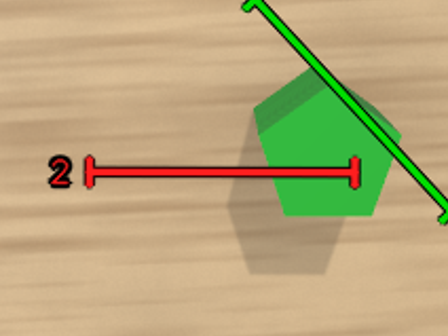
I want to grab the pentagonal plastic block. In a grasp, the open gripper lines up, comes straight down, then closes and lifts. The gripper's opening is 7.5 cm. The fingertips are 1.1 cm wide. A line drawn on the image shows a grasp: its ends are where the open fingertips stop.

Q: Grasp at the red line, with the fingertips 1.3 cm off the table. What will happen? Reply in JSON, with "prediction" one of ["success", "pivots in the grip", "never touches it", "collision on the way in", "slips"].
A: {"prediction": "collision on the way in"}
